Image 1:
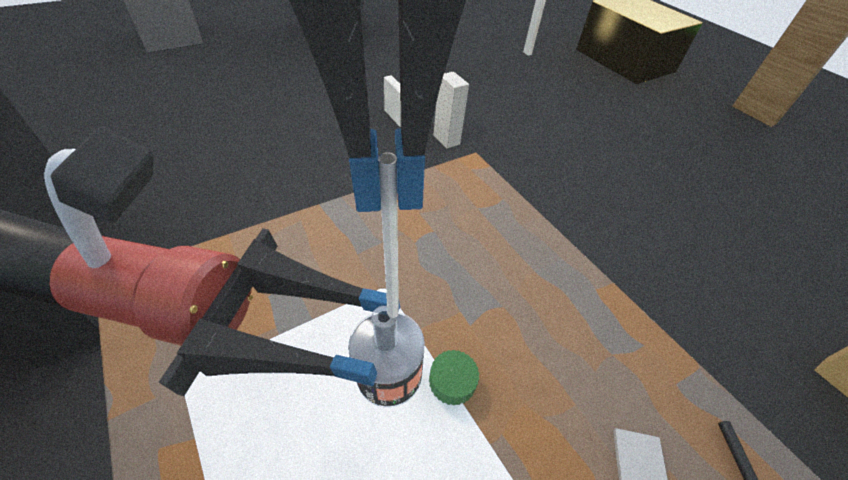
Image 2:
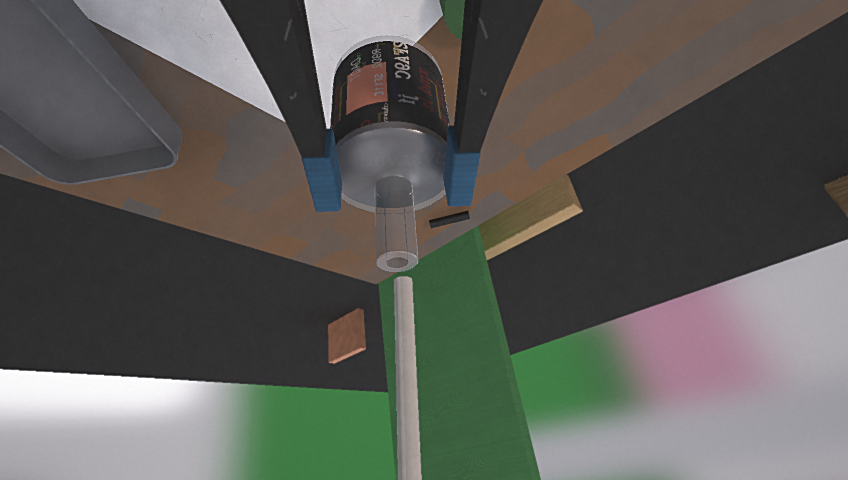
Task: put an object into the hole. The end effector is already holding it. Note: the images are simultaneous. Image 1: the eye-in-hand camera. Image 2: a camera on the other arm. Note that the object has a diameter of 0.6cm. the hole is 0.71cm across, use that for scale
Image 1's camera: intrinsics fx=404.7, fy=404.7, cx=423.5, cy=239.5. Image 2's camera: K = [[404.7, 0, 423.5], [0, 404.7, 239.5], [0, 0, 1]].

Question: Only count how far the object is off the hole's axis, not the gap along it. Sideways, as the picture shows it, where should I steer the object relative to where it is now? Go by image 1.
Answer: Further left

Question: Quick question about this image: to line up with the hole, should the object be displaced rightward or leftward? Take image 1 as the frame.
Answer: It should be displaced leftward.

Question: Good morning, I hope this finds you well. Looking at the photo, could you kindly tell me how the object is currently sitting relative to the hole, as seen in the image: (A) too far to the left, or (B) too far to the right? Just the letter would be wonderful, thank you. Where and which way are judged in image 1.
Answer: B
